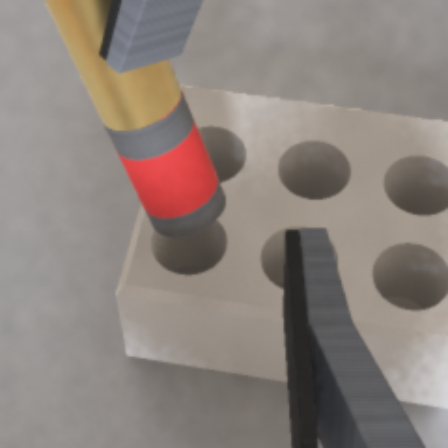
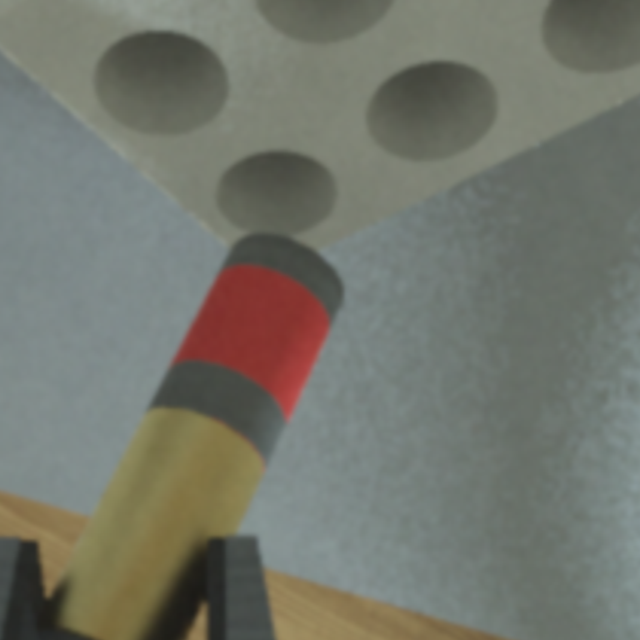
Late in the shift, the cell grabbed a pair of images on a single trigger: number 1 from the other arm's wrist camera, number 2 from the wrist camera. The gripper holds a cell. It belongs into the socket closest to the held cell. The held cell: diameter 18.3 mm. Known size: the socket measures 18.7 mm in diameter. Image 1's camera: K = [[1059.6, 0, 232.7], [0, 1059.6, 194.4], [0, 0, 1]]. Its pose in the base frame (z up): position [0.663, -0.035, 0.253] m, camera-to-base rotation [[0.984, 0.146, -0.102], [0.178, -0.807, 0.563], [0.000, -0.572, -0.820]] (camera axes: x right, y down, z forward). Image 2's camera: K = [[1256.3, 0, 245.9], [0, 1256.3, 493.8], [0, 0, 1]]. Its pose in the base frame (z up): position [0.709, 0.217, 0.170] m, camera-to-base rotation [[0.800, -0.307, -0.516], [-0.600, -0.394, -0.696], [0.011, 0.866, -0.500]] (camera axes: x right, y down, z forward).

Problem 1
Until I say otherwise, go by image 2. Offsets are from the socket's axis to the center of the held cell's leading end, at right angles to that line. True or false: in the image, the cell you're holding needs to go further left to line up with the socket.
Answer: True
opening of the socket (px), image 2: (276, 195)
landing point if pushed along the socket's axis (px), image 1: (191, 246)
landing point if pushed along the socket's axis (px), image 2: (284, 197)
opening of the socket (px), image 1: (189, 242)
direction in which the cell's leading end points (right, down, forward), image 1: [0.30, 0.74, 0.61]
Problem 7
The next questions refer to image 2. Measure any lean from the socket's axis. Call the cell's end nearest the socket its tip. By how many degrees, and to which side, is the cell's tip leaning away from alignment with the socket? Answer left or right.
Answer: 23 degrees, right
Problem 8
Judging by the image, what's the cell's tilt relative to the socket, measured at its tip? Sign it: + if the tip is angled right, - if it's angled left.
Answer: 23°
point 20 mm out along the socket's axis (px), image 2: (279, 299)
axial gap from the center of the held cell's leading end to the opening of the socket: 15.2 mm
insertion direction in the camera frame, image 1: [0.00, 0.57, 0.82]
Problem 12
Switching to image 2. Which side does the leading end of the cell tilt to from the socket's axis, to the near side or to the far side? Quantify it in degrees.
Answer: near side, 2°
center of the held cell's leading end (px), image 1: (189, 211)
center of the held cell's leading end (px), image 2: (287, 275)
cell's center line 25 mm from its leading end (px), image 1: (151, 127)
